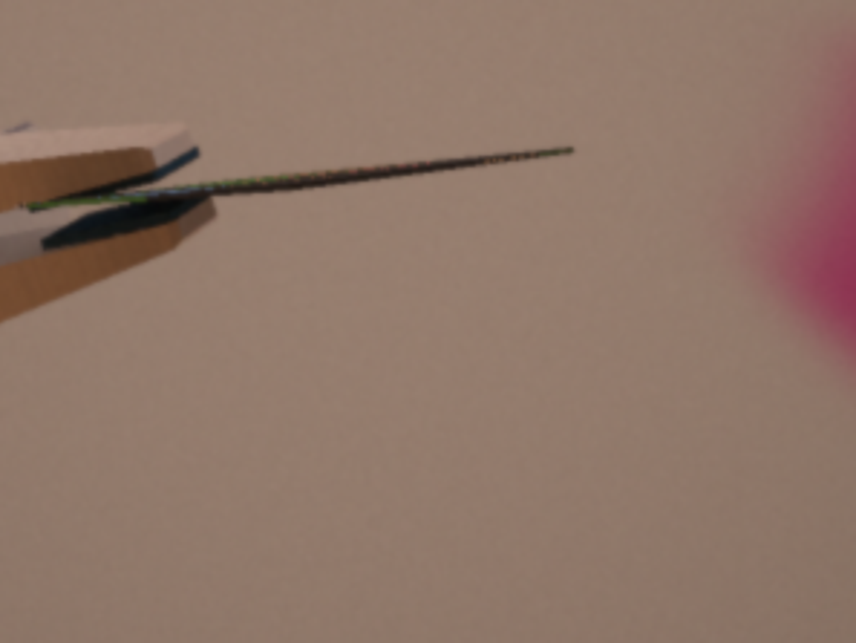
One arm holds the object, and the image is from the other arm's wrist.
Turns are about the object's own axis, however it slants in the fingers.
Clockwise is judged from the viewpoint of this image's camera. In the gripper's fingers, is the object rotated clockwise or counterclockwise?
Clockwise
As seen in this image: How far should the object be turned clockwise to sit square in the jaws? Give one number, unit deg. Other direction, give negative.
-16
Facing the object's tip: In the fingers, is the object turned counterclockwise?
No
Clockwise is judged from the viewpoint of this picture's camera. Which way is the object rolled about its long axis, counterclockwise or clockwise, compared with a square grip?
Clockwise
